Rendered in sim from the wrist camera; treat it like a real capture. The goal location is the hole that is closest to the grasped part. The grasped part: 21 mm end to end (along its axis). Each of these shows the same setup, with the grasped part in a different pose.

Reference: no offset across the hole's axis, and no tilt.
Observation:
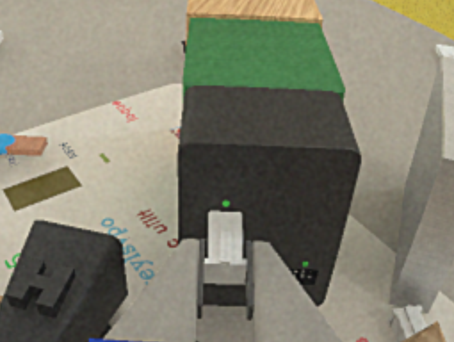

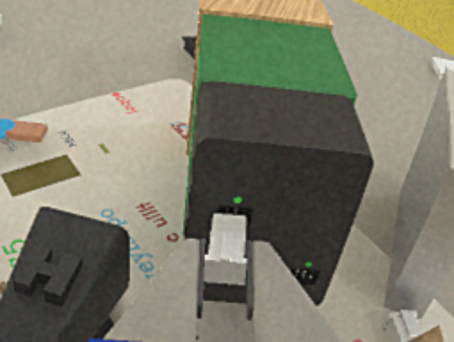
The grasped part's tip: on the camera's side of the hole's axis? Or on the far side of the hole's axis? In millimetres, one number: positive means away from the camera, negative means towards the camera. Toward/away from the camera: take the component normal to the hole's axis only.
1.2
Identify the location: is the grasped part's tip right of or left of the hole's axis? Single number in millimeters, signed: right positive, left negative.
-1.5
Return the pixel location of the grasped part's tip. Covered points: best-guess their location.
(229, 224)
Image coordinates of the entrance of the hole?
(234, 216)
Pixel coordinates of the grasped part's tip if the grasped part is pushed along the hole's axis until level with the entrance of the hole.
(229, 219)
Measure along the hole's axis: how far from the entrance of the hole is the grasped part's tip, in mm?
2.2 mm

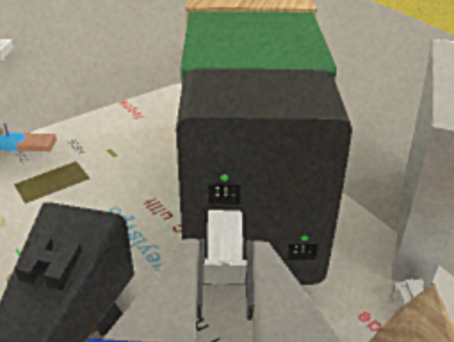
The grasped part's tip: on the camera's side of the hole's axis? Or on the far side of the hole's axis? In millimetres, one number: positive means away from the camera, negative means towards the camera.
1.4
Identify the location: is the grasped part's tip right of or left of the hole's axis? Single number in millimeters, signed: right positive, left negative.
0.1
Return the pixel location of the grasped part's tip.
(224, 219)
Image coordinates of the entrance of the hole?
(224, 194)
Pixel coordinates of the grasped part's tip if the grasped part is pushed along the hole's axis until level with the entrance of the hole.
(224, 198)
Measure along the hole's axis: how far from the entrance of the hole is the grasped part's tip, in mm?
9.9 mm

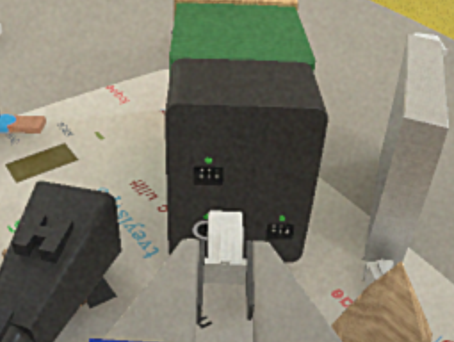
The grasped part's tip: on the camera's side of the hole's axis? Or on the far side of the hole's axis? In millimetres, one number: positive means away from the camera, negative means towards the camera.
-1.7
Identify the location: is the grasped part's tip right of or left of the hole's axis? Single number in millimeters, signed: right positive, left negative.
5.2
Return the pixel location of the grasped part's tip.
(224, 220)
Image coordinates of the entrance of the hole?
(208, 176)
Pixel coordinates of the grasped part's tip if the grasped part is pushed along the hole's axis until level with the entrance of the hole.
(223, 172)
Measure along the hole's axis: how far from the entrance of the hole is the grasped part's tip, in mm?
23.4 mm

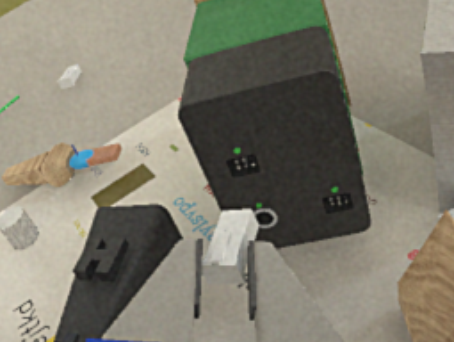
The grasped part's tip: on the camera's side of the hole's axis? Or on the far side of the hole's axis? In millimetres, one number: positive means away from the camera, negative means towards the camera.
0.0
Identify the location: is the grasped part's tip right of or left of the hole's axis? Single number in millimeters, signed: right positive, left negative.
0.0
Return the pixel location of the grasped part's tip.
(240, 218)
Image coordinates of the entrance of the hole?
(243, 166)
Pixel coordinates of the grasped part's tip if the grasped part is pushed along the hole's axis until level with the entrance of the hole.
(243, 166)
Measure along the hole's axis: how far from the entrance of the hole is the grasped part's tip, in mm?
24.7 mm

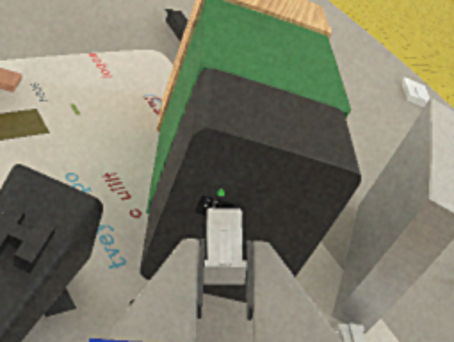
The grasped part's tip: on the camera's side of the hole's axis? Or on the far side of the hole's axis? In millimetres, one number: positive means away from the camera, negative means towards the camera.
1.0
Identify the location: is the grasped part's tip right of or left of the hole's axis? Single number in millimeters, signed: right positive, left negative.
3.0
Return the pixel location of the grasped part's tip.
(223, 216)
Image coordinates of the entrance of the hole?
(213, 208)
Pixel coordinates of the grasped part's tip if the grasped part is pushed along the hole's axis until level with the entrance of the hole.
(223, 210)
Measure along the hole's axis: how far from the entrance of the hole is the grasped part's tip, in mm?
2.5 mm

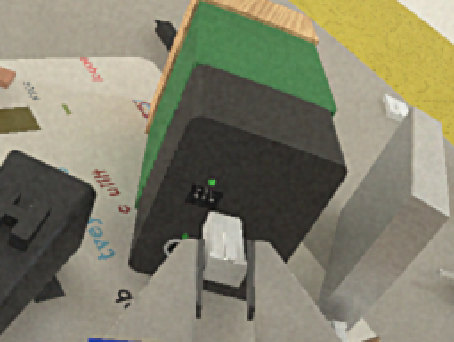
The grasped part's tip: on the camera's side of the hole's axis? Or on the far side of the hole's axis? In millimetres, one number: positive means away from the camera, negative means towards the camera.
2.7
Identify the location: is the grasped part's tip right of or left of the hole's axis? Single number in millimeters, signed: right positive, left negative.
5.4
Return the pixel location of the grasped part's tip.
(221, 224)
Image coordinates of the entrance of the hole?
(204, 197)
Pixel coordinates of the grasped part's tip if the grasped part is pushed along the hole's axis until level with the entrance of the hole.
(221, 204)
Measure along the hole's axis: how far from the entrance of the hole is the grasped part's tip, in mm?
8.7 mm

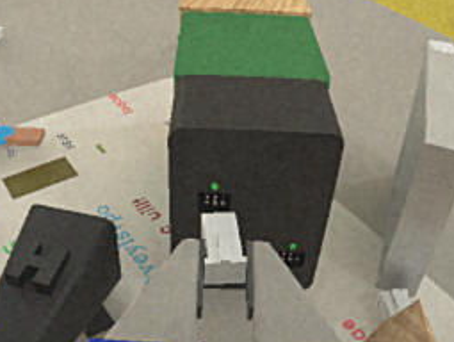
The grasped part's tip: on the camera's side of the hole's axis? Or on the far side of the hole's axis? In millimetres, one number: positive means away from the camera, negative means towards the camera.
0.0
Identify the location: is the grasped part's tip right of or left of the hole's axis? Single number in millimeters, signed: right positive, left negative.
1.4
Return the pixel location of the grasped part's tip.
(218, 222)
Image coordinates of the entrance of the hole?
(214, 202)
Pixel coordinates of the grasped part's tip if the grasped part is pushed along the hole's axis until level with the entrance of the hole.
(218, 202)
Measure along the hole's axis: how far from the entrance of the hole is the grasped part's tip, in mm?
8.8 mm
